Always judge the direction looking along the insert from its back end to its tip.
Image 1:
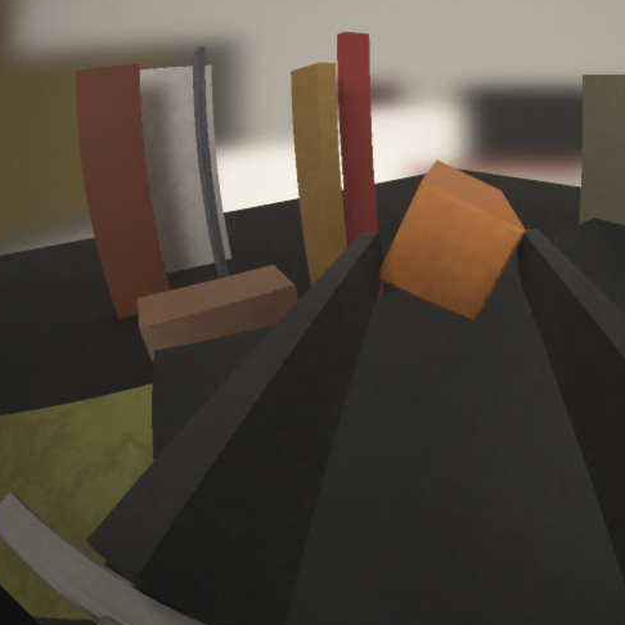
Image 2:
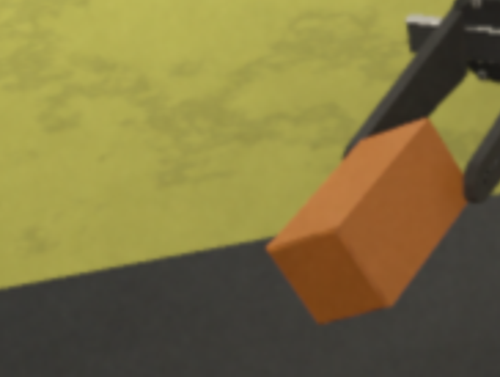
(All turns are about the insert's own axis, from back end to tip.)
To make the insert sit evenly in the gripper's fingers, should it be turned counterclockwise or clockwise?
counterclockwise

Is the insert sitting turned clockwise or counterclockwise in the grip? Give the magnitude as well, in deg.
clockwise, 27 degrees
